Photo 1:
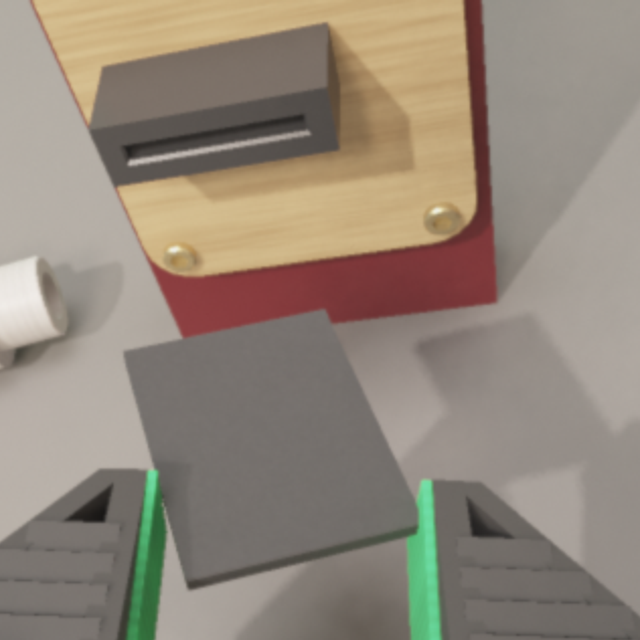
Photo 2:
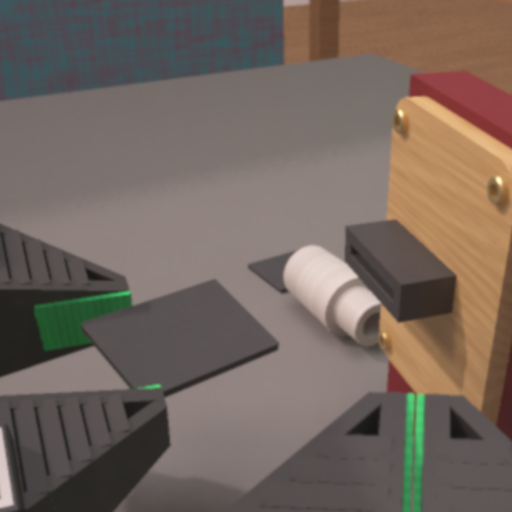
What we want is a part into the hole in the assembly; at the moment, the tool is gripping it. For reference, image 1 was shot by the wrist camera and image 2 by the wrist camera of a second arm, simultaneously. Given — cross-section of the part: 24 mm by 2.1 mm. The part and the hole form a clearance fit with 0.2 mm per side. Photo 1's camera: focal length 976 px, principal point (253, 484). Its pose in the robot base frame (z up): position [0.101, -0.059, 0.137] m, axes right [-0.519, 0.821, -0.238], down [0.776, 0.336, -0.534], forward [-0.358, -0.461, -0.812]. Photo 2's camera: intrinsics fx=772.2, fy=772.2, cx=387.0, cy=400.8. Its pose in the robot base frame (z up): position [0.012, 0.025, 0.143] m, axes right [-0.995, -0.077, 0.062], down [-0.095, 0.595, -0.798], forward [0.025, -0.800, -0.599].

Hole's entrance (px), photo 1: (214, 140)
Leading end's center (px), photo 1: (225, 335)
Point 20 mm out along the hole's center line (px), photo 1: (202, 249)
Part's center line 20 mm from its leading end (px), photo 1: (273, 464)
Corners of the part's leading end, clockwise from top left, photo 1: (122, 349), (324, 308), (323, 321), (124, 362)
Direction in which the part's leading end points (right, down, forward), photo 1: [-0.27, -0.76, 0.59]
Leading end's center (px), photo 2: (246, 313)
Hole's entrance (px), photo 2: (370, 272)
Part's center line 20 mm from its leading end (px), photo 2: (165, 343)
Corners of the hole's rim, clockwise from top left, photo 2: (350, 245), (393, 291), (392, 301), (350, 254)
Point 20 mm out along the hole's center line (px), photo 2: (289, 285)
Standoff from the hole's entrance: 30.8 mm
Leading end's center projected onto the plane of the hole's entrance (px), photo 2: (374, 291)
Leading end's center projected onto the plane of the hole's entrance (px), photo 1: (240, 160)
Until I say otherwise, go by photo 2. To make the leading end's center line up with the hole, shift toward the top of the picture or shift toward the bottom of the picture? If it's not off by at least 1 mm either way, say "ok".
Up
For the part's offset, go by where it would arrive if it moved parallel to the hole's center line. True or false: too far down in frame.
True
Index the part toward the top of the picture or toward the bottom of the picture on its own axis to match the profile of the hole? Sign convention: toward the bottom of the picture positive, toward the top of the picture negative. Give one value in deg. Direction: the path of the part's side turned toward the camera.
-13
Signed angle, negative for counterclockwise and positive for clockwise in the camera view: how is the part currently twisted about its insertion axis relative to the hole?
13°
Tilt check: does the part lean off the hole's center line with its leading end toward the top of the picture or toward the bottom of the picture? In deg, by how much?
9° up
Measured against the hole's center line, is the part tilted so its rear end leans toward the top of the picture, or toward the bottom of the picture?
Down
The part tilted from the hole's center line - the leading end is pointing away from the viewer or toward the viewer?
Away
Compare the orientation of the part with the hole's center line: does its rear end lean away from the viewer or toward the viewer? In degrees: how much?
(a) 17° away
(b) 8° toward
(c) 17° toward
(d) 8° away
c
